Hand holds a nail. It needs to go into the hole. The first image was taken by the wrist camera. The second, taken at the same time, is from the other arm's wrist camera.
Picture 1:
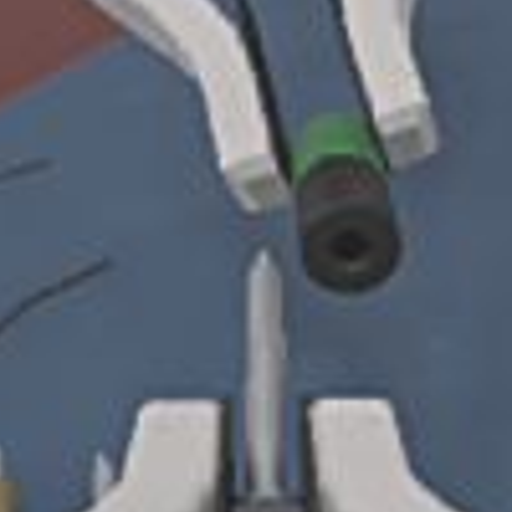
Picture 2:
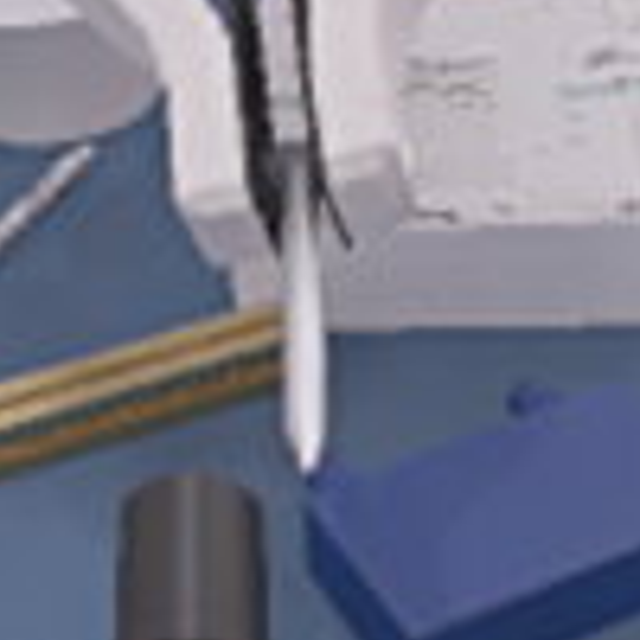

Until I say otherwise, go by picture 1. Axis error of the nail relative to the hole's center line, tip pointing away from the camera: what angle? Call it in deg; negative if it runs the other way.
-7
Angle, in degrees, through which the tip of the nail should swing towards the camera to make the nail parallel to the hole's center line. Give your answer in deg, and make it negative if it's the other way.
-7
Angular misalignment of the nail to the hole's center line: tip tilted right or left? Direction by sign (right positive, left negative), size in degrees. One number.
1
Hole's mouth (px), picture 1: [351, 249]
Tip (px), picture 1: [264, 252]
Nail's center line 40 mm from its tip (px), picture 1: [266, 470]
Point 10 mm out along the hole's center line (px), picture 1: [356, 285]
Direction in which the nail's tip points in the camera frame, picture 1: [-0.04, -0.45, 0.89]
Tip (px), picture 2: [307, 473]
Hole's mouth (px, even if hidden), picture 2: [192, 516]
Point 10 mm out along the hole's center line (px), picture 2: [192, 431]
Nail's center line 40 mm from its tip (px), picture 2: [300, 213]
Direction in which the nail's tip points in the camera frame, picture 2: [-0.04, 0.66, -0.75]
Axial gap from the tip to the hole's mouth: 1.6 mm
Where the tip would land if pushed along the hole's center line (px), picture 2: [308, 487]
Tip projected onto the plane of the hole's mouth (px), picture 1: [264, 247]
